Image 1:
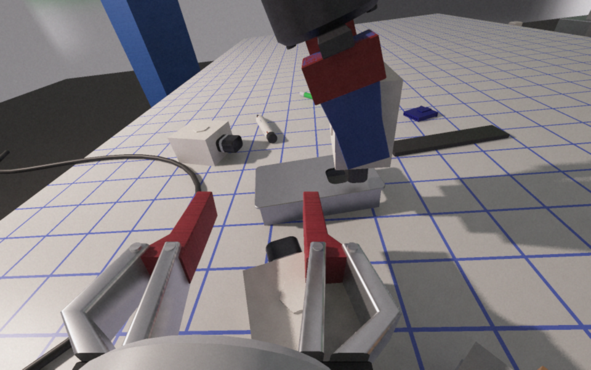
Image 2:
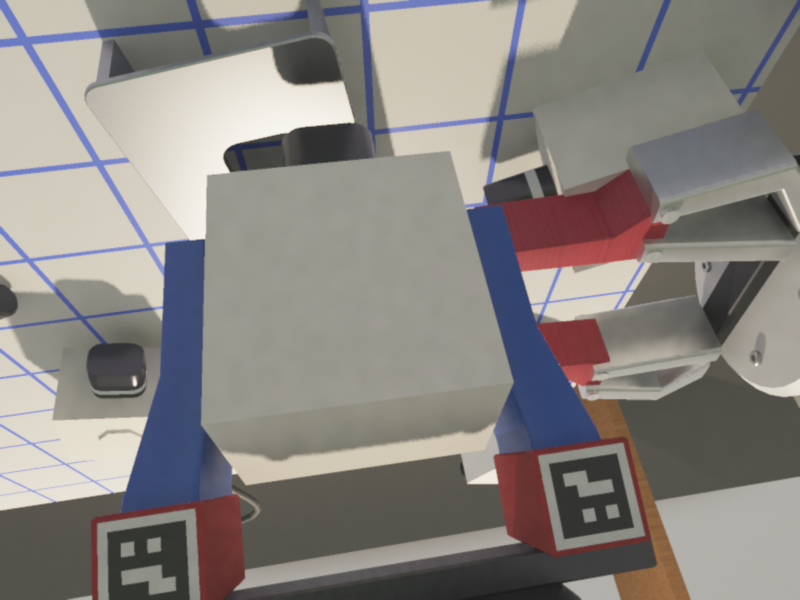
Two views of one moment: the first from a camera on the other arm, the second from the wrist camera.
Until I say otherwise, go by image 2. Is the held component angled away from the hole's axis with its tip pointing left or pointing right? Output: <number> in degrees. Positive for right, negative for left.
0
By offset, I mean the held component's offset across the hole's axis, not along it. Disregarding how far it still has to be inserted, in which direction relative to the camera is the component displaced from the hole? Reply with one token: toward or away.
toward
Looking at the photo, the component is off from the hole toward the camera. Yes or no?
Yes
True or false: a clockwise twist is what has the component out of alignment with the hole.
True
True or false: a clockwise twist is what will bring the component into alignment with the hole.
False
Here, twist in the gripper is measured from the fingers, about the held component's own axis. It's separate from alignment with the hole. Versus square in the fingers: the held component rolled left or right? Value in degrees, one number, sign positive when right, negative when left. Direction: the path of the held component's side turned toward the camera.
0
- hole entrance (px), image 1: (336, 175)
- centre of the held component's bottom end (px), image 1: (355, 174)
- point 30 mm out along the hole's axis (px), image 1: (336, 142)
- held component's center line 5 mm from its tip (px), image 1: (355, 169)
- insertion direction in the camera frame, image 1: [0.11, 0.79, 0.61]
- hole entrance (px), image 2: (269, 161)
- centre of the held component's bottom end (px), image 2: (328, 148)
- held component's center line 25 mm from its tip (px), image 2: (338, 230)
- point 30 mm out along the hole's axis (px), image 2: (275, 253)
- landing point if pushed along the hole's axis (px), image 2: (323, 117)
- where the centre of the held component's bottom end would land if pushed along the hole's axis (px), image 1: (355, 185)
